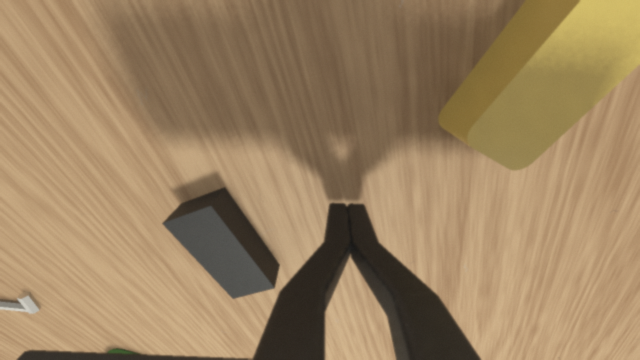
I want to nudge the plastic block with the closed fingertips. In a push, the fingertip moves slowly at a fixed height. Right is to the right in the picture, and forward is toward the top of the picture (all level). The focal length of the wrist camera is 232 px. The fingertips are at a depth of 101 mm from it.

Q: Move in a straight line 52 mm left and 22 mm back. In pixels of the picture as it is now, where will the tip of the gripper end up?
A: (237, 246)

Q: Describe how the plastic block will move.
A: It slides along with almost no turn.
